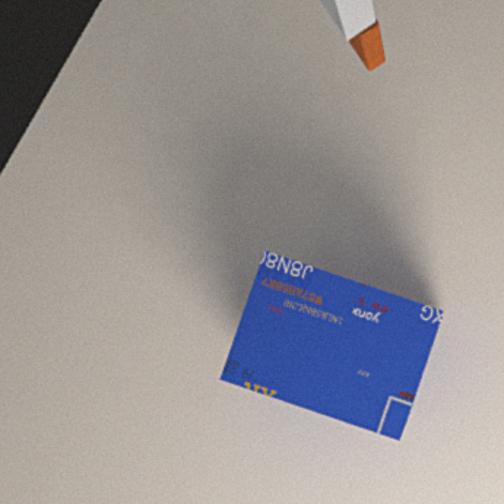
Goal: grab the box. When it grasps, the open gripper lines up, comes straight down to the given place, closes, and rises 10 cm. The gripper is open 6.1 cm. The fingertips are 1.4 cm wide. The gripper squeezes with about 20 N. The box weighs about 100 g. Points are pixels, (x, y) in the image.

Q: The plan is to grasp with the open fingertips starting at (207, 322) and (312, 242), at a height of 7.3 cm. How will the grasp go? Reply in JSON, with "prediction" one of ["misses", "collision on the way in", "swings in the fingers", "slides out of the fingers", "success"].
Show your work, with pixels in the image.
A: Way in: clear.
Between the pads: nothing. They close 0.3 cm short of it.
Answer: {"prediction": "misses"}
